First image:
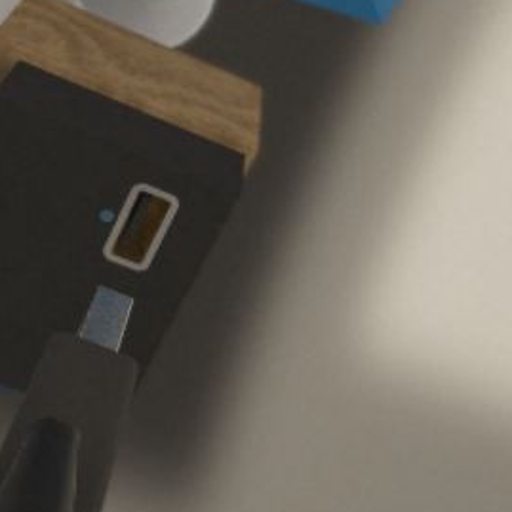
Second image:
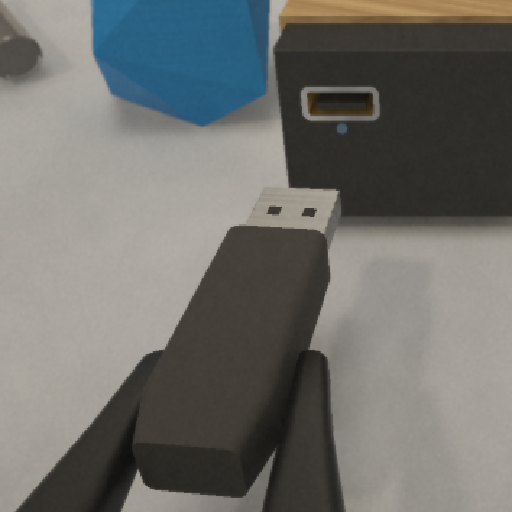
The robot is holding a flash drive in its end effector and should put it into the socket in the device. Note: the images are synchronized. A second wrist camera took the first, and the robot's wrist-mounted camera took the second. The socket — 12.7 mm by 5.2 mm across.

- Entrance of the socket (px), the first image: (140, 228)
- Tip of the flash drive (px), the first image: (98, 329)
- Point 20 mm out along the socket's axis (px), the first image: (118, 309)
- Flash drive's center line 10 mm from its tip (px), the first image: (80, 379)
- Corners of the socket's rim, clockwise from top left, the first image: (140, 189), (172, 202), (141, 265), (109, 253)
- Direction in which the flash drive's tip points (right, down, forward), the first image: [0.00, -0.34, 0.94]
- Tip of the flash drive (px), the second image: (303, 199)
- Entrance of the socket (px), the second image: (340, 103)
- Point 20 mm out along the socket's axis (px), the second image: (324, 160)
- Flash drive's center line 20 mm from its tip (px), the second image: (263, 295)
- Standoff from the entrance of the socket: 28 mm
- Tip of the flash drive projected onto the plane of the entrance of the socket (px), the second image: (329, 113)
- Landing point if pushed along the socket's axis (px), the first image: (133, 210)
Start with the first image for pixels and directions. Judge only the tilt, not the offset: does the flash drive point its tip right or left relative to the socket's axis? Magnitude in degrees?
1.7° right
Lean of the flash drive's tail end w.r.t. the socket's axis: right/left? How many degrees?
1.7° left
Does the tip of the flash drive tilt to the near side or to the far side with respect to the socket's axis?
Far side
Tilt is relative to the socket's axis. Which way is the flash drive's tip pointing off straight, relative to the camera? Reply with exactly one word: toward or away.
away
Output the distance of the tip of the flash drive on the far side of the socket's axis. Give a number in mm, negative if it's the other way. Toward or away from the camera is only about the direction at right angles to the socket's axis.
-3
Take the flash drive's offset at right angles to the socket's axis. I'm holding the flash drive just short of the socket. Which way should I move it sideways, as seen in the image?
Right.
